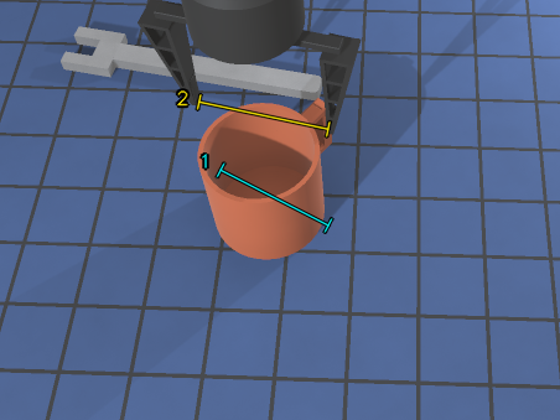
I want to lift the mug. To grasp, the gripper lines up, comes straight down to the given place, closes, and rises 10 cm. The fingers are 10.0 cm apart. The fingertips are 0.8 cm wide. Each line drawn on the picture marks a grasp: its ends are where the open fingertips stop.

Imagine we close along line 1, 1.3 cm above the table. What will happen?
It's held firmly, and lifts cleanly.
